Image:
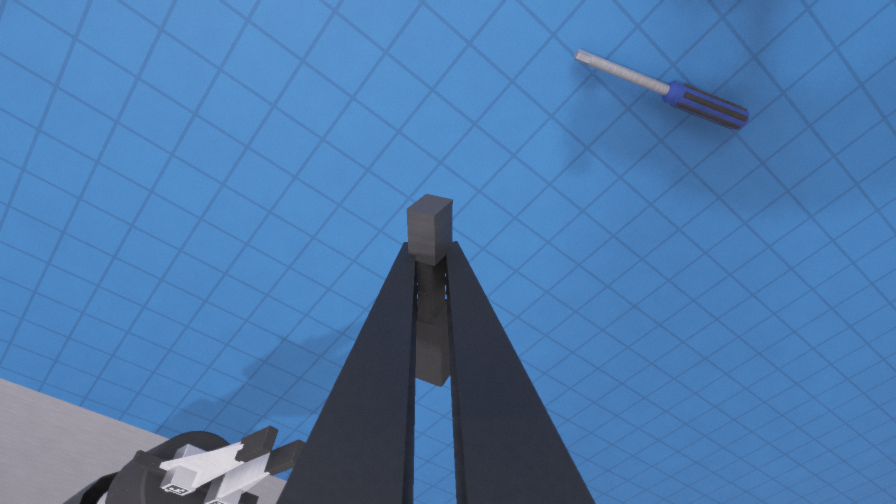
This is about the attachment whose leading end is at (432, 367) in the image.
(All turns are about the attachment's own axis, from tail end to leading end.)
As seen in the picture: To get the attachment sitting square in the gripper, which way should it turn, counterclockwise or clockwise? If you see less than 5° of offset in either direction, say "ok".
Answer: Counterclockwise

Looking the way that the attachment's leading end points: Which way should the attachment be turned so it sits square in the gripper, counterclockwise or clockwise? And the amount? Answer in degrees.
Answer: Counterclockwise, 28.6°

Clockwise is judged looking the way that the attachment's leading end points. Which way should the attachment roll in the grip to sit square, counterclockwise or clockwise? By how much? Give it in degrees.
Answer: Counterclockwise, 28.6°
